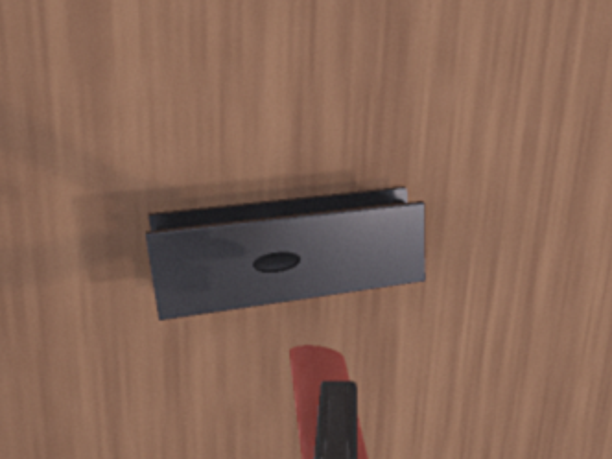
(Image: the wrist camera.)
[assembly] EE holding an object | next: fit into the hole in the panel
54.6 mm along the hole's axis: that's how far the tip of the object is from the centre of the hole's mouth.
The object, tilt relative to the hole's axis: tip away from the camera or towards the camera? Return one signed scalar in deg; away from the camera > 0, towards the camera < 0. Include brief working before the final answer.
Tip at x=317, y=354
10 mm back along its center line: x=322, y=382
If it were straight, that would be at x=325, y=376
The difference has a component of 4.7 px away from the camera
At about 3.94 px/mm, that's 4.7 / 3.94 = 1.2 mm
Its back end leans asin(1.2 / 10) = 7° that way, so its tip points towards the camera
Final answer: -7

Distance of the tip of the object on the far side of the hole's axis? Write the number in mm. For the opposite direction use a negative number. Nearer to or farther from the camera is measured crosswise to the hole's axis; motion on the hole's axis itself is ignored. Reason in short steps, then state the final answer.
Tip at x=317, y=354, hole at x=277, y=262
Gap along the axis ≈ 54.6 mm
Pushed straight in, it lands at x=284, y=269
Its miss has a component of 8.8 px away from the camera
Scale that way ≈ 3.04 px/mm
Offset = 8.8 / 3.04 = 2.9 mm
Final answer: 2.9

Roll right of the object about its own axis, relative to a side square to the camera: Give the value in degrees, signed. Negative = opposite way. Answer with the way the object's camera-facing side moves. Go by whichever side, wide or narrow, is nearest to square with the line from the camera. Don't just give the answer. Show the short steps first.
Across its tip, its midline runs from x=289, y=350 to x=343, y=358
Square to the camera, that would run from x=289, y=360 to x=344, y=348
So it's rolled about 26° right
Final answer: 26

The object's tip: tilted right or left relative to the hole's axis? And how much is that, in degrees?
right, 7°

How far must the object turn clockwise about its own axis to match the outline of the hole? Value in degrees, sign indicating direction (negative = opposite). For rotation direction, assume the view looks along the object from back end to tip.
-20

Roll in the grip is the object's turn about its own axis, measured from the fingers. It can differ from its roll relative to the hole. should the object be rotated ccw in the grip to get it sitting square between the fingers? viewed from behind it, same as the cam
yes

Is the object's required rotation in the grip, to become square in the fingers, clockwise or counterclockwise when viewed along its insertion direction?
Counterclockwise

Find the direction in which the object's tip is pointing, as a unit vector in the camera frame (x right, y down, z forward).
[-0.23, -0.44, 0.87]

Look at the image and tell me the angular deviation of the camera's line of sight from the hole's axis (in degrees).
22°

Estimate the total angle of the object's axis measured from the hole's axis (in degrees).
10°
